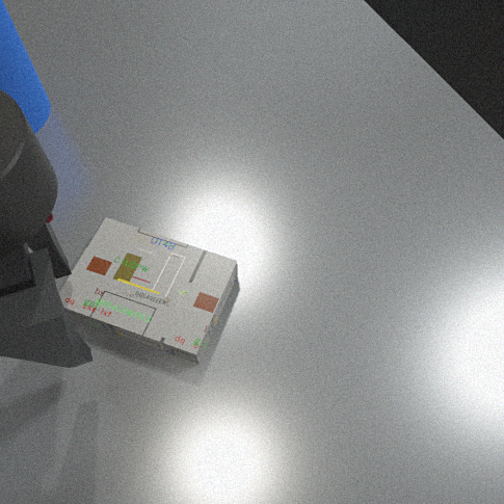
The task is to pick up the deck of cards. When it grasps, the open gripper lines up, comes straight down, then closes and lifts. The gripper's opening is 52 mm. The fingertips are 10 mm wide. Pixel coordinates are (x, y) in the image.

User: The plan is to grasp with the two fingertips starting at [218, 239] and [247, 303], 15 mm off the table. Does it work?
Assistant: No
